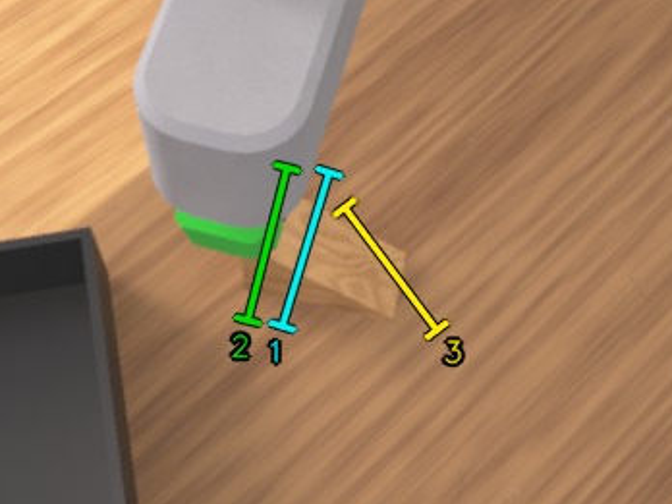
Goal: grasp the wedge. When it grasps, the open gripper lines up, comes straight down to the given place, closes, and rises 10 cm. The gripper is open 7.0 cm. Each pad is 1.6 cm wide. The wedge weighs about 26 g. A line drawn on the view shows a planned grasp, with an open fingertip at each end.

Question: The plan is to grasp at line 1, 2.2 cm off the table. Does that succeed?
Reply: Yes.
